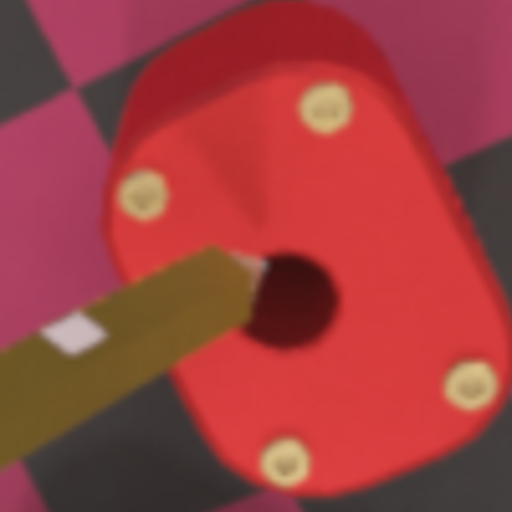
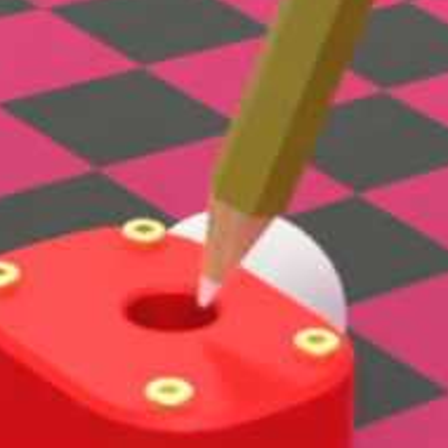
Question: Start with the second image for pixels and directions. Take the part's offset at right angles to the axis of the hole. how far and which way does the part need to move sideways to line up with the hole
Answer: 3 mm left

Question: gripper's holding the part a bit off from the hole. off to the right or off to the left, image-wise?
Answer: to the right

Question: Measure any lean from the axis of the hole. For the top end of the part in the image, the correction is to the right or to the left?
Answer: left

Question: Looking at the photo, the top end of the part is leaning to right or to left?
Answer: right

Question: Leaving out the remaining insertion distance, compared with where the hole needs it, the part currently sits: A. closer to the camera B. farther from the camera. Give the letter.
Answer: A
